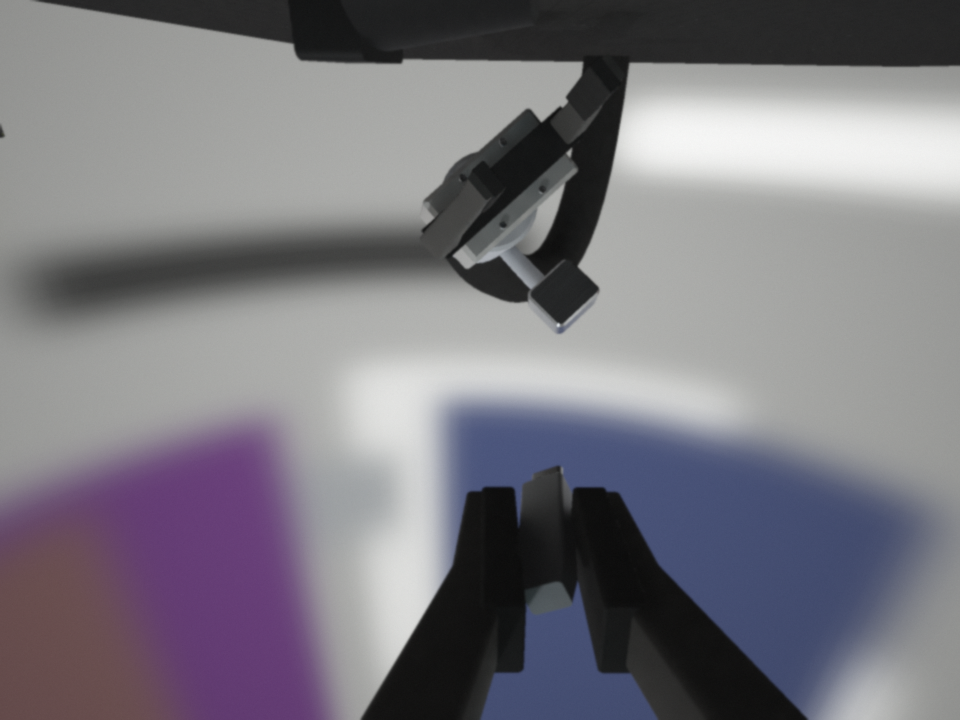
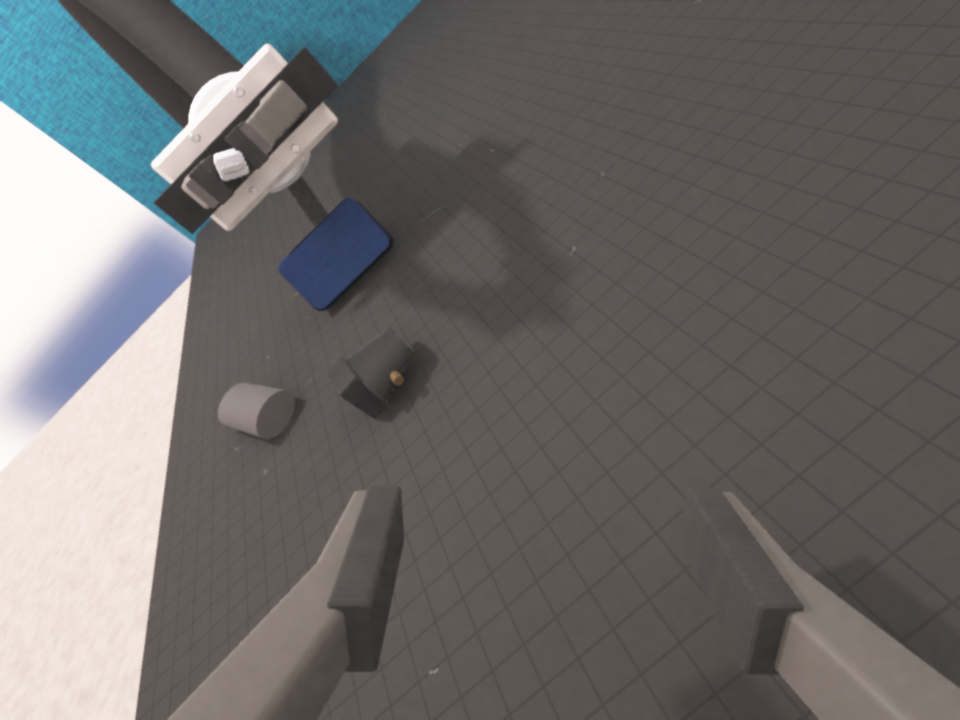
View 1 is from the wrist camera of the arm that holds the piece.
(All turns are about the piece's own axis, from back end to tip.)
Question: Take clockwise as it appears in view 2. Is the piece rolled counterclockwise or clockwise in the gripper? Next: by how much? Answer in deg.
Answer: Clockwise, 26 degrees
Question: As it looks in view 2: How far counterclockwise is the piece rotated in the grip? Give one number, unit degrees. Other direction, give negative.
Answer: -26
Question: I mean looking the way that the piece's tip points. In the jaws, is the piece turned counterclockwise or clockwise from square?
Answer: Counterclockwise
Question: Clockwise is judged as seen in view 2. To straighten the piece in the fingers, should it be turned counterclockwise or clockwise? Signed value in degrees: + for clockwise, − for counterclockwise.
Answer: -26
